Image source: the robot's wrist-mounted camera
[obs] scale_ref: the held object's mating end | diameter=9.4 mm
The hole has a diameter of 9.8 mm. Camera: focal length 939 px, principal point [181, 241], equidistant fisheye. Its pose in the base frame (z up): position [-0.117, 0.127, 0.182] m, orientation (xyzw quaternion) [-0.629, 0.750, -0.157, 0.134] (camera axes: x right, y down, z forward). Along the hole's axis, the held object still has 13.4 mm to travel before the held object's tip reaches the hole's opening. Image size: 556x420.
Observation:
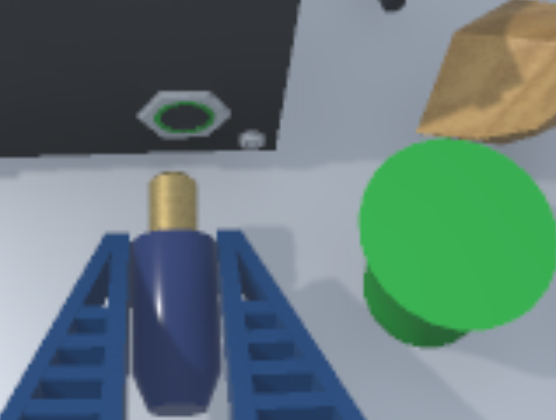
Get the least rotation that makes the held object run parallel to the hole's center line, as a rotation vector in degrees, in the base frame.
[0, 1, 0]
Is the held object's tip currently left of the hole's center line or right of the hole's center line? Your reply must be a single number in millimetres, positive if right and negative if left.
-2.8
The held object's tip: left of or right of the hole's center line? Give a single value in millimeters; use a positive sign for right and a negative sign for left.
-2.8
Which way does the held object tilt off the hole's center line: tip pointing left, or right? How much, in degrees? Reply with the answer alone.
0.2 degrees right
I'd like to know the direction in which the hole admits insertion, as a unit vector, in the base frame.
[0.99, -0.14, 0.00]
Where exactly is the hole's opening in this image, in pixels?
[184, 118]
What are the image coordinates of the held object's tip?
[172, 178]
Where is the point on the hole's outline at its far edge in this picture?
[184, 130]
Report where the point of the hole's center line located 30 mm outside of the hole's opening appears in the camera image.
[189, 257]
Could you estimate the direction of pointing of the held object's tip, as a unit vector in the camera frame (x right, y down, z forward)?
[-0.02, -0.92, 0.39]
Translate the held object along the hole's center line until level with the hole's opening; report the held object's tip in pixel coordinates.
[170, 118]
